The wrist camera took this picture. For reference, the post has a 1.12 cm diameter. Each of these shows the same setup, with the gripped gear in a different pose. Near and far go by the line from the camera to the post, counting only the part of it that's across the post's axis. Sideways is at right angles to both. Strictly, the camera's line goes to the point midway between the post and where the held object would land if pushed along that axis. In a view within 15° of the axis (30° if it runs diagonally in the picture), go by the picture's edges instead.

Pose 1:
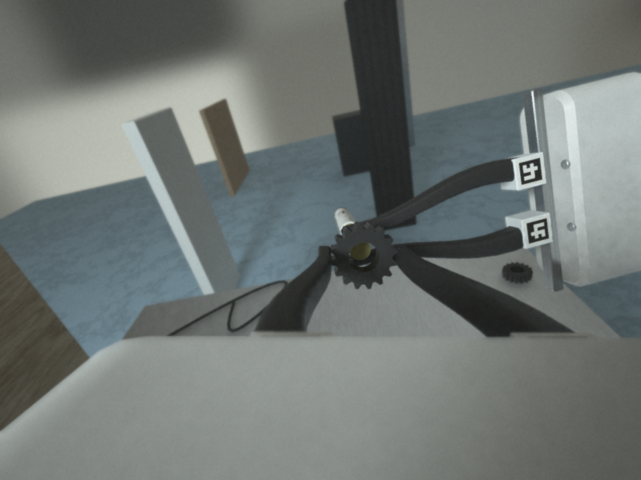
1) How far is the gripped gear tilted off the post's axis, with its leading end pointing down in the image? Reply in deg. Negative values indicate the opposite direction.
0
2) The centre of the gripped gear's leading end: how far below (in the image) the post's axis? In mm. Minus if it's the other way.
0
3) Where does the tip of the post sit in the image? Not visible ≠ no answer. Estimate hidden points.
(360, 249)
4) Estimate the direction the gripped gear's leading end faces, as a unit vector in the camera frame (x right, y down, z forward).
[0.00, -0.20, 0.98]
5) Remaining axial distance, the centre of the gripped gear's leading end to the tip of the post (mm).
Can't tell exactly when looking along the axis: roughly 0 to 14 mm. A side view would help.

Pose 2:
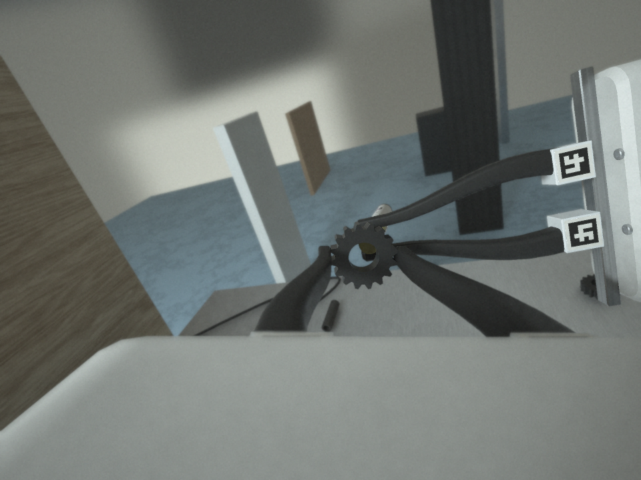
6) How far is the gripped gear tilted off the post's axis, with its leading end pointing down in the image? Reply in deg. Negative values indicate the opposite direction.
0
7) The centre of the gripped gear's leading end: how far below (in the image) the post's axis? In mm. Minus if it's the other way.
4
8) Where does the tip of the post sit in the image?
(369, 243)
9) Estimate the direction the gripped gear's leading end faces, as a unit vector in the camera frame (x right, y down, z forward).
[0.00, -0.20, 0.98]
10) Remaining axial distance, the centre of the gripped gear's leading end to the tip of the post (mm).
Can't tell exactly when looking along the axis: roughly 0 to 13 mm. A side view would help.

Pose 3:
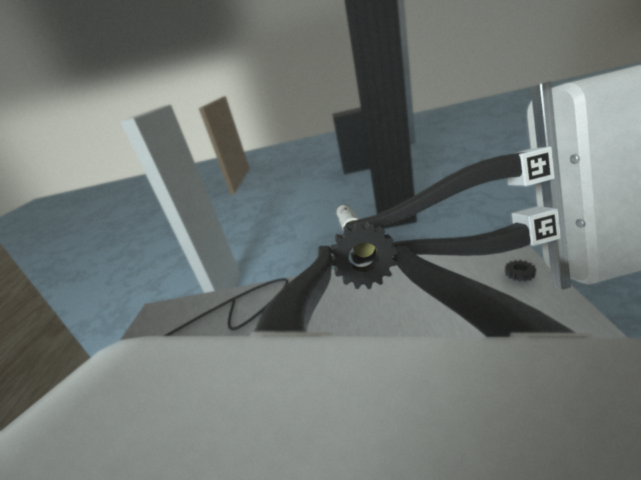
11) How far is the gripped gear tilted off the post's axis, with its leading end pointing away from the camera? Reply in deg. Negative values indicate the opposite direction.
0
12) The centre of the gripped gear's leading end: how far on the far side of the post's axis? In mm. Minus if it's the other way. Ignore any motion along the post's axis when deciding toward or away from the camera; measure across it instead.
1
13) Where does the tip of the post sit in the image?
(363, 246)
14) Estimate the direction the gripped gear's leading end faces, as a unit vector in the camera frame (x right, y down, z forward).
[0.00, -0.21, 0.98]
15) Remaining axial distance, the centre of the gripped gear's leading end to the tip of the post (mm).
3 mm

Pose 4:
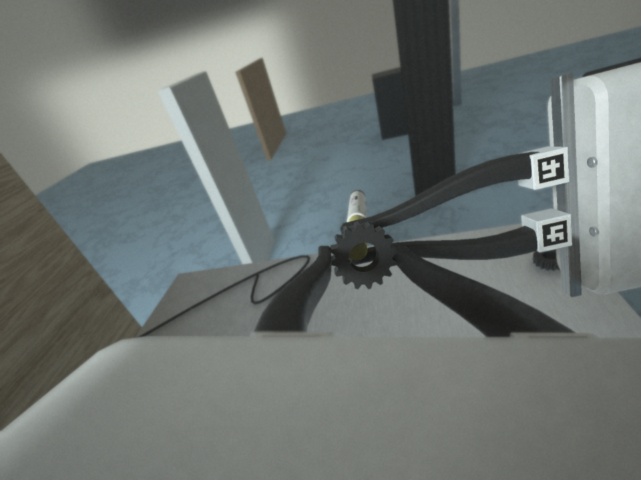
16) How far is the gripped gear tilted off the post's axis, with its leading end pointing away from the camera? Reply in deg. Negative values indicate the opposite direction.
6
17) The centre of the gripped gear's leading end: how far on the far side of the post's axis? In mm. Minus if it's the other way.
0
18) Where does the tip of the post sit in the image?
(356, 250)
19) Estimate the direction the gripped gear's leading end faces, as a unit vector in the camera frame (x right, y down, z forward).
[0.00, -0.20, 0.98]
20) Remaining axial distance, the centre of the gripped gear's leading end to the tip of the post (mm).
3 mm

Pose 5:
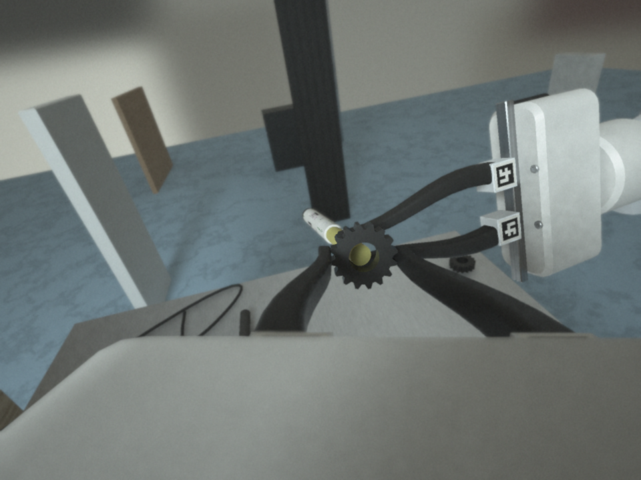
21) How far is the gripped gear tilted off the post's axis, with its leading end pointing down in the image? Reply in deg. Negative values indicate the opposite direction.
1
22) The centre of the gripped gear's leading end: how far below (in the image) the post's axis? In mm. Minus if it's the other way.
-3
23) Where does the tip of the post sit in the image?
(360, 255)
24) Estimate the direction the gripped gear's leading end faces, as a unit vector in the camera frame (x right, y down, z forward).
[0.00, -0.20, 0.98]
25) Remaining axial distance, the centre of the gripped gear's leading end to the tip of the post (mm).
4 mm

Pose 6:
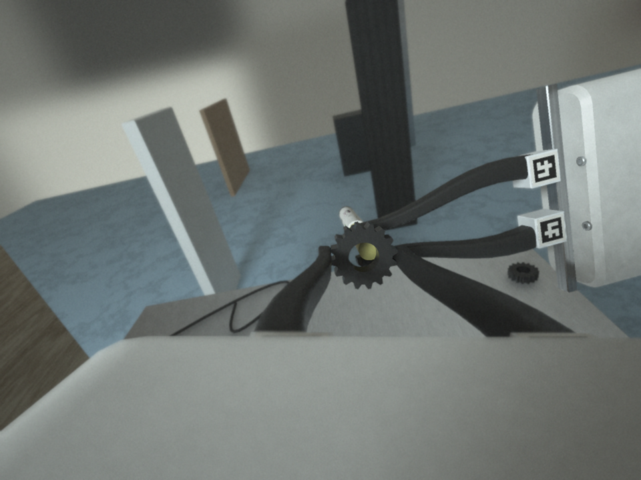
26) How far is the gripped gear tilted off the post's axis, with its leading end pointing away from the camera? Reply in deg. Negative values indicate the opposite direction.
0
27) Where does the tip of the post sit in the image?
(369, 249)
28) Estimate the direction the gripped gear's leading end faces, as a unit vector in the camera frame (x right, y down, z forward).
[0.00, -0.20, 0.98]
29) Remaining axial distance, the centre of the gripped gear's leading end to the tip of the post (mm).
1 mm

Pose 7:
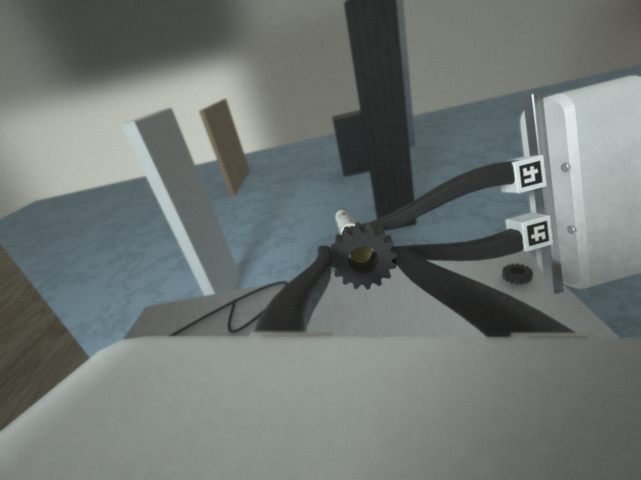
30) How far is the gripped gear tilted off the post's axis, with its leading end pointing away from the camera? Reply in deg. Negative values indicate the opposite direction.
-7
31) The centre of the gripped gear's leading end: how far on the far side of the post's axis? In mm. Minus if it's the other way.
-2
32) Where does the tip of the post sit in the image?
(360, 252)
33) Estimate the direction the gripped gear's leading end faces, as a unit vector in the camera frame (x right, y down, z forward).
[0.07, -0.36, 0.93]
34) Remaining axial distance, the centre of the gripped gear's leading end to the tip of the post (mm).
7 mm

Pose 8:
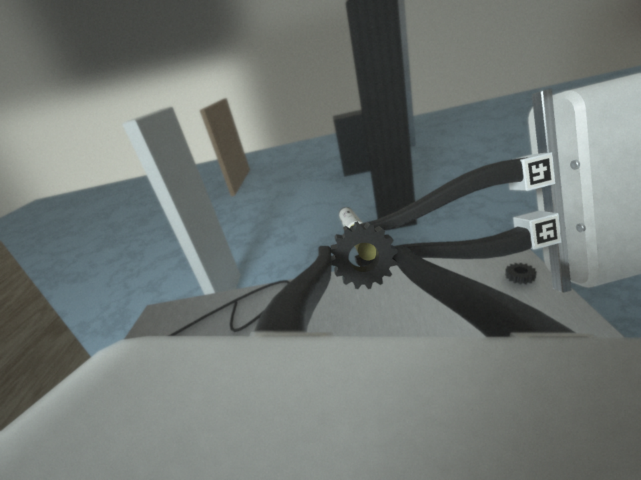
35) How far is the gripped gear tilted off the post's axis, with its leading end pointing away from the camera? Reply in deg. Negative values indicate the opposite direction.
0
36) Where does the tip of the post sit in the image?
(368, 249)
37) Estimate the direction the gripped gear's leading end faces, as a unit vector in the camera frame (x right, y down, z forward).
[0.00, -0.20, 0.98]
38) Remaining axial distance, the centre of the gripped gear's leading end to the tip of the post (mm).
6 mm
